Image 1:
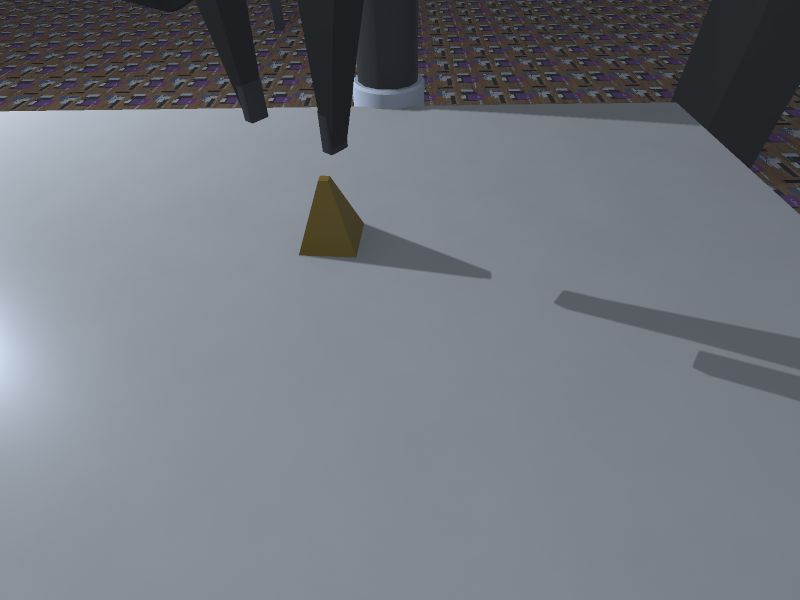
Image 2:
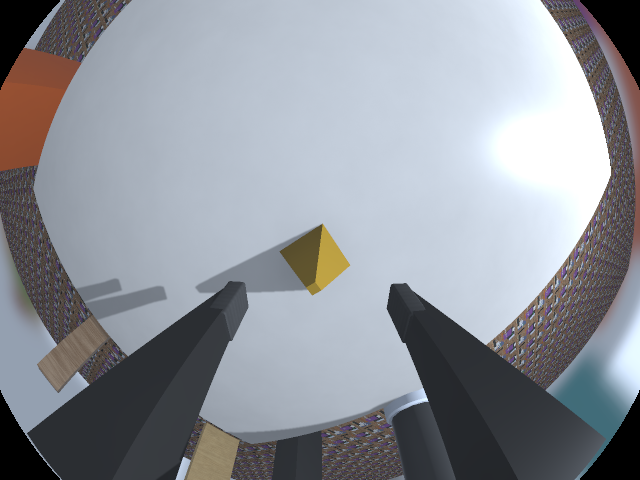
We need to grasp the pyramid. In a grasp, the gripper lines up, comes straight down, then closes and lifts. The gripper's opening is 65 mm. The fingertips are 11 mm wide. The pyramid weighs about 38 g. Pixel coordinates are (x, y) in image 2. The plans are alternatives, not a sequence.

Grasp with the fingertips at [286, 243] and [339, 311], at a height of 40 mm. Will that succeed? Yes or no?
Yes

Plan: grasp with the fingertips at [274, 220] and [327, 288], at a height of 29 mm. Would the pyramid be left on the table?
No

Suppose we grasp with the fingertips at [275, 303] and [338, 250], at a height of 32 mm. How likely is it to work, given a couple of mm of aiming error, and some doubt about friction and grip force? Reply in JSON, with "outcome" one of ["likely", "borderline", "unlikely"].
{"outcome": "likely"}
